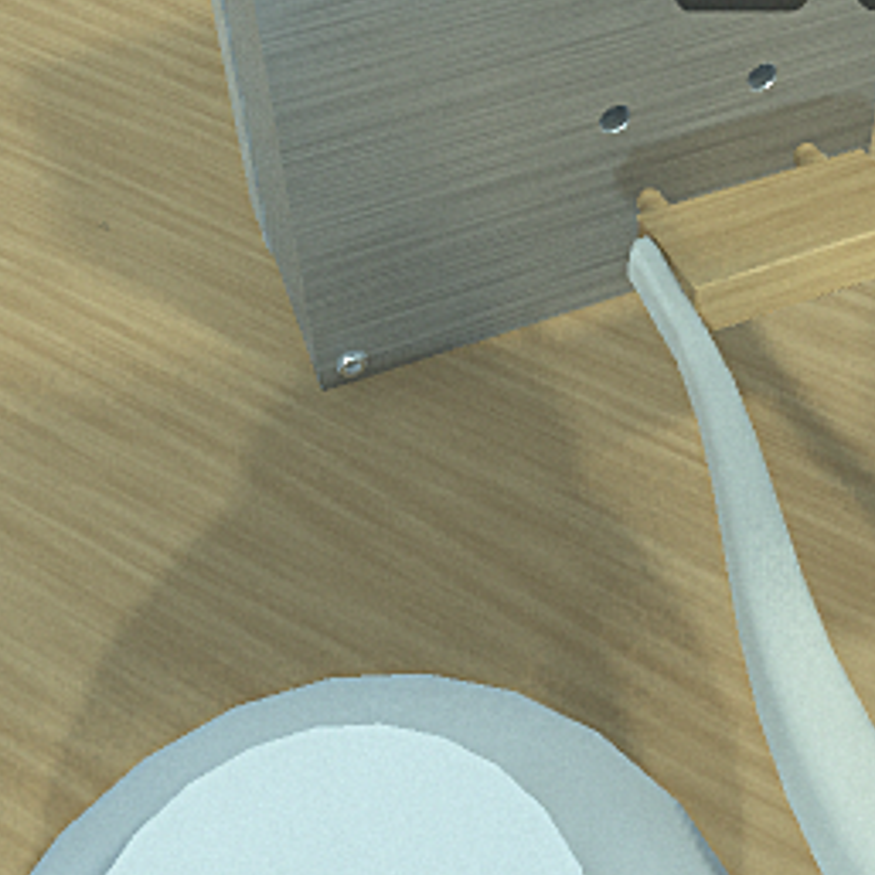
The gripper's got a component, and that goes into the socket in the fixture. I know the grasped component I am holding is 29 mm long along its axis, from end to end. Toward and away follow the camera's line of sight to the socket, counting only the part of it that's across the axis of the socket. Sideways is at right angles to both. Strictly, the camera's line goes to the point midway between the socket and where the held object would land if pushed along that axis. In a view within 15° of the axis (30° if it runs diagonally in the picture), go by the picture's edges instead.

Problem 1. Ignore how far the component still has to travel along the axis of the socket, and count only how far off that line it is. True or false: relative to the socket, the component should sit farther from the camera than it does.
True
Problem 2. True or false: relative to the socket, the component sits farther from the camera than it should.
False
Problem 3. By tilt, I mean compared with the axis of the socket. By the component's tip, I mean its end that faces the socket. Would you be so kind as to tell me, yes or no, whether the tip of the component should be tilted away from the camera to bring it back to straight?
No
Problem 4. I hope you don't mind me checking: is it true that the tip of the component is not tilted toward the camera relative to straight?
Yes
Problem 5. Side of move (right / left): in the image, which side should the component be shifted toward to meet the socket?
Right
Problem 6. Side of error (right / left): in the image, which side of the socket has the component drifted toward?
Left
